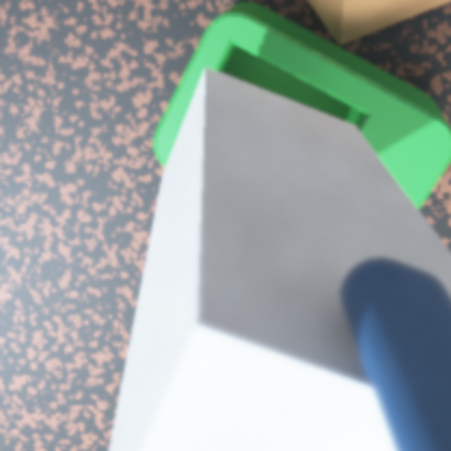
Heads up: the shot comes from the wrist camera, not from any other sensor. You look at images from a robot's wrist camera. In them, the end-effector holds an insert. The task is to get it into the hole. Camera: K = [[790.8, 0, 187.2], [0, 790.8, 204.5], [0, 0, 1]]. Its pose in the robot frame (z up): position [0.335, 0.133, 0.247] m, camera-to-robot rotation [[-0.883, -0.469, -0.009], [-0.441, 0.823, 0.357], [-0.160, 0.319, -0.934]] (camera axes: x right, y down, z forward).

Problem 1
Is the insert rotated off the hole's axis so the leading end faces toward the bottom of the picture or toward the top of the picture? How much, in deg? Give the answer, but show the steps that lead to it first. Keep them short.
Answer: Leading end at x=257, y=150
50 mm back along its center line: x=272, y=215
If it were straight, that would be at x=238, y=213
The difference has a component of 0.5 px toward the bottom of the picture
At about 4.72 px/mm, that's 0.5 / 4.72 = 0.1 mm
Its rear end leans asin(0.1 / 50) = 0° that way
=> 0°
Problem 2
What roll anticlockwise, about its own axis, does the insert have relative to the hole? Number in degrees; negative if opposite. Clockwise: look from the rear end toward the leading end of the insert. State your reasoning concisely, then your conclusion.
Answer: Across its leading end, its midline runs from x=183, y=121 to x=330, y=178
Matched to the hole, that would run from x=186, y=114 to x=327, y=184
So it's rolled about 5° anticlockwise
=> 5
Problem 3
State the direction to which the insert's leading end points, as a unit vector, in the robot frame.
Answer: [0.12, 0.06, -0.99]
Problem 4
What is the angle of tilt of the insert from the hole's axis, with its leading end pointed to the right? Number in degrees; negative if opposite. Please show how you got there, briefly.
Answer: Leading end at x=257, y=150
50 mm back along its center line: x=272, y=215
If it were straight, that would be at x=238, y=213
The difference has a component of 33.5 px to the right
At about 5.01 px/mm, that's 33.5 / 5.01 = 6.7 mm
Its rear end leans asin(6.7 / 50) = 8° that way, so its leading end points to the left
=> -8
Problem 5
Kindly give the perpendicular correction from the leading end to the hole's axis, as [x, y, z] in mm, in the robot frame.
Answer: [-1.8, -1.4, 0.0]
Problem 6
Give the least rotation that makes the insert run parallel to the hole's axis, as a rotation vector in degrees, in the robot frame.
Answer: [-3, 7, 0]
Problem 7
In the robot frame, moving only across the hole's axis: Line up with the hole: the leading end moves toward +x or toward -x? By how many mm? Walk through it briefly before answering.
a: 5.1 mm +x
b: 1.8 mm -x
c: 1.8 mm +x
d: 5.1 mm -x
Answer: Move to the right ≈ 2.2 mm, along [-0.89, -0.45, 0.00]
Move toward the bottom of the picture ≈ -0.4 mm, along [-0.45, 0.89, 0.00]
x: 2.2 × -0.89 + -0.4 × -0.45 = -1.8 mm
=> b
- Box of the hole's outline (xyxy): [181, 42, 366, 208]
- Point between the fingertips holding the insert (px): x=316, y=437
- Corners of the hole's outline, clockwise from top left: x=231, y=42, x=366, y=114, x=310, y=208, x=181, y=139
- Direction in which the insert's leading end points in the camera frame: [0.03, -0.33, 0.95]
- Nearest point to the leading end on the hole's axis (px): x=266, y=148
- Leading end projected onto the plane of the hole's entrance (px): x=264, y=128
